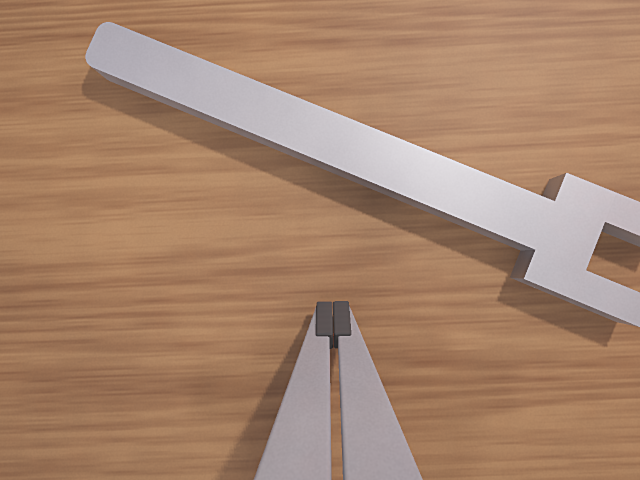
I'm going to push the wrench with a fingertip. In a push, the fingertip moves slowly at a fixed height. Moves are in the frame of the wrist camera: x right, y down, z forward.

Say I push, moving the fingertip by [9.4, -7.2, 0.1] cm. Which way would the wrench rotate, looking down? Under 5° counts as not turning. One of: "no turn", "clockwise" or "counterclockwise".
counterclockwise

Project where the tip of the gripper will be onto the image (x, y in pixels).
[588, 113]

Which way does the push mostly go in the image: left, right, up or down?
right

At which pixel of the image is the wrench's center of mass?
[389, 166]

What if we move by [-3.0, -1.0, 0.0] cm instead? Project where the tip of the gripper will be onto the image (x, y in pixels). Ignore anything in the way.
[251, 282]

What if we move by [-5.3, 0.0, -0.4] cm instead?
[184, 310]

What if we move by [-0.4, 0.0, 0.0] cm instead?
[323, 308]
